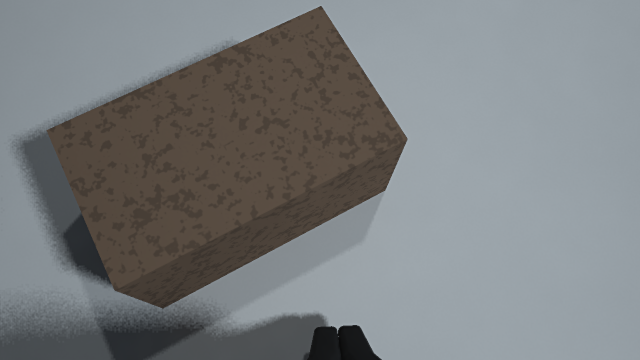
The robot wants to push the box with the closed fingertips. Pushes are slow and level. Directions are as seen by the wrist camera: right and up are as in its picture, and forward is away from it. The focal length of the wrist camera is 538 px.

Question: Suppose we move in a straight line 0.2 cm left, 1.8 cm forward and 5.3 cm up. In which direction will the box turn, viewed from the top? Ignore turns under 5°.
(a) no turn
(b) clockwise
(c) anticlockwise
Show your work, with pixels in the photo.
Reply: The push goes from (338, 344) to (329, 168).
In the photo, it goes mostly up.
The center of mass is at (238, 164). Projected to the push's height, it's at (242, 174).
The push's line passes right of the center of mass.
Pushing up, right of the center of mass, turns it counterclockwise.
Answer: c
